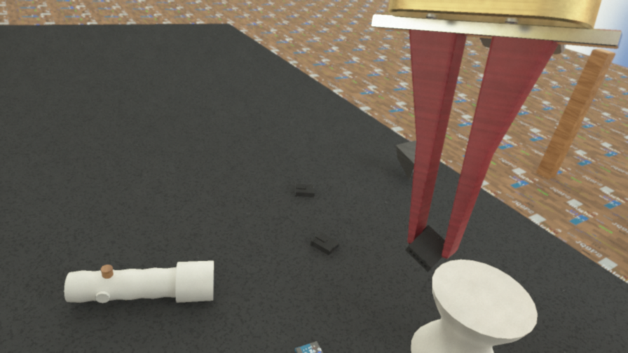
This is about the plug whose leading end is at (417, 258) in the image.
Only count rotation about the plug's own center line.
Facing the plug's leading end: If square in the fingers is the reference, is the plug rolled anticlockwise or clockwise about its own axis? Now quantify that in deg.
clockwise, 27.8°

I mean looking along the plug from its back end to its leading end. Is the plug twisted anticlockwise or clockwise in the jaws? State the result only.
anticlockwise
